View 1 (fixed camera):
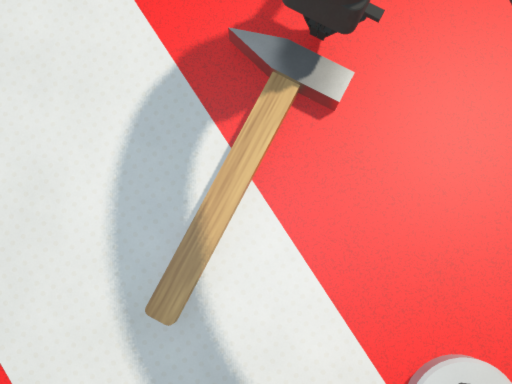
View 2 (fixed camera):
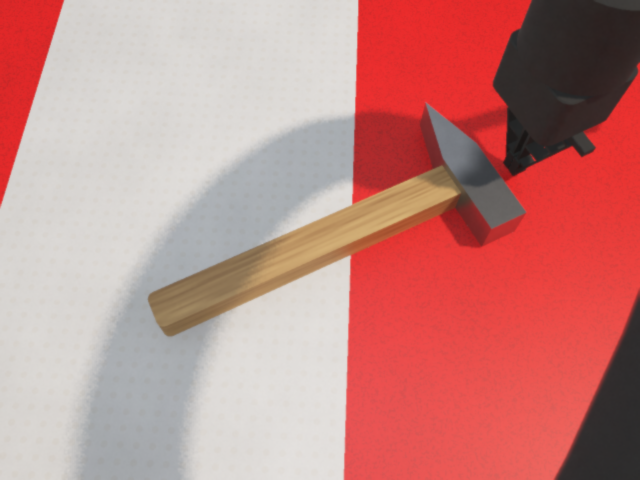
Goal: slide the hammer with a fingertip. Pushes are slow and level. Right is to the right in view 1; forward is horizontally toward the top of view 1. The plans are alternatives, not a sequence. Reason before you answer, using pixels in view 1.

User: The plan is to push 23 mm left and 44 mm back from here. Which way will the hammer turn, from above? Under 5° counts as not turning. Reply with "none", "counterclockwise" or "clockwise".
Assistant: Center of mass: (289, 83)
Path: (319, 31) to (293, 80)
Looking along the push, its line passes 1 mm left of the center of mass.
That leaves almost no lever to turn it.
Answer: none

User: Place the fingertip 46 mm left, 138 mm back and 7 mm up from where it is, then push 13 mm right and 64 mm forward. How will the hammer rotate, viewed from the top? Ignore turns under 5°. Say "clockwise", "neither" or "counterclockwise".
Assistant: Center of mass: (289, 83)
Path: (266, 188) to (281, 113)
Looking along the push, its line passes 2 mm left of the center of mass.
The fingertip meets that side 74° from head-on, so it slides along it, and the force ends up left of the center of mass.
That turns it clockwise.
Answer: clockwise

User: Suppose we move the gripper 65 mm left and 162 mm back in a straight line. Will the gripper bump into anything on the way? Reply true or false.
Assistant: Path of the gripper's tip: (319, 31) to (243, 217)
Height above the table: 5 mm to 5 mm
After 22 mm, a finger hits the hammer at (305, 59).
Answer: true
